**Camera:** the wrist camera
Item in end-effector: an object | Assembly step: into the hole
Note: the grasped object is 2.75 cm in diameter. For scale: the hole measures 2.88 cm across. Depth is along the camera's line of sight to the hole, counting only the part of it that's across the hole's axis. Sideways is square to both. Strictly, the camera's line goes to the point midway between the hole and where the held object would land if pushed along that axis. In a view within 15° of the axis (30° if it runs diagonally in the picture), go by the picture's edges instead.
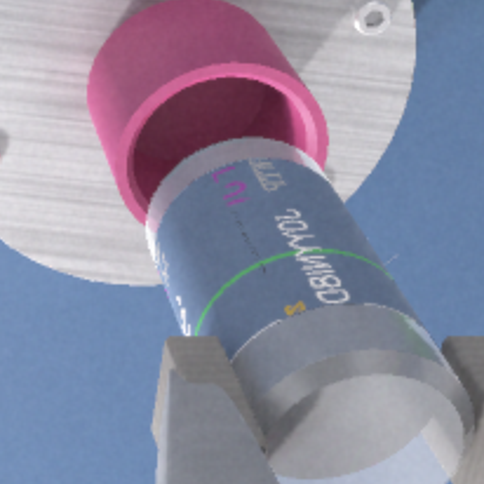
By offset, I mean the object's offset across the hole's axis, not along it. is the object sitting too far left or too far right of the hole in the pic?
too far left
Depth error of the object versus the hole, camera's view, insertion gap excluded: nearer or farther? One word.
nearer
